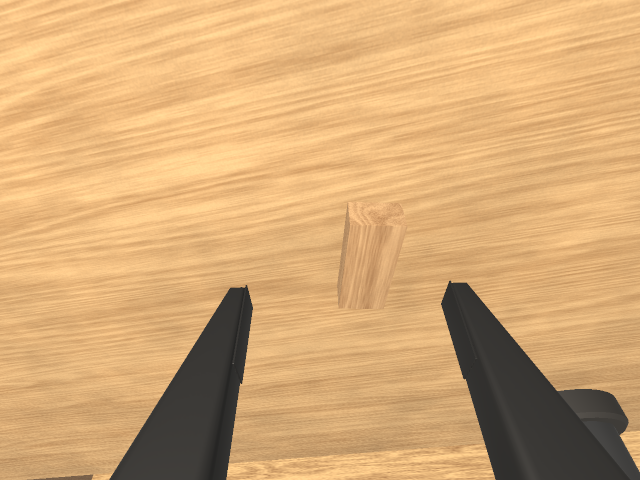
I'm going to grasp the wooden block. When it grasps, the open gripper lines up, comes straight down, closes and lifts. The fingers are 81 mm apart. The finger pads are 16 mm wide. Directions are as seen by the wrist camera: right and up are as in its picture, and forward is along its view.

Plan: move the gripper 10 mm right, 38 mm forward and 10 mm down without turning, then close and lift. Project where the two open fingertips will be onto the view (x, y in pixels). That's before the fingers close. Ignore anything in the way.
(283, 304) and (439, 301)

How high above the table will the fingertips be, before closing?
4 mm

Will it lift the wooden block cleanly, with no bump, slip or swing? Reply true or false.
false
